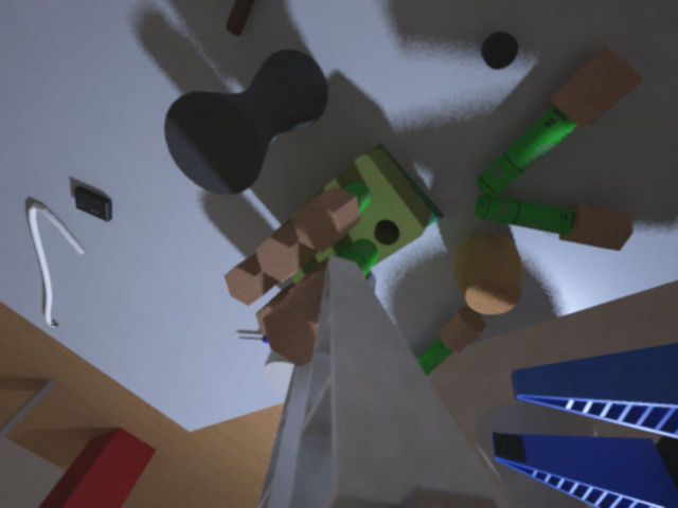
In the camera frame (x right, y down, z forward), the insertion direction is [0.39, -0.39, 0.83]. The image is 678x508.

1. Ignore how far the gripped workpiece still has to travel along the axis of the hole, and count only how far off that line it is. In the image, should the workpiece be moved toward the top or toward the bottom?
Top
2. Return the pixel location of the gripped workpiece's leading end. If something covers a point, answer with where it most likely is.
(365, 251)
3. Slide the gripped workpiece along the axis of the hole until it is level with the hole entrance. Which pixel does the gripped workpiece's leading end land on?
(379, 234)
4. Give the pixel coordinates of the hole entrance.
(386, 232)
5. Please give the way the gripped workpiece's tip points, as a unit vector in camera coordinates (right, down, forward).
[0.38, -0.38, 0.84]
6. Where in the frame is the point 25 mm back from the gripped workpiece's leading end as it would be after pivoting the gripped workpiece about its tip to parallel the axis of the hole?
(349, 269)
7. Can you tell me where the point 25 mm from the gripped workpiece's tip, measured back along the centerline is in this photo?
(350, 269)
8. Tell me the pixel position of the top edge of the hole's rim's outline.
(387, 219)
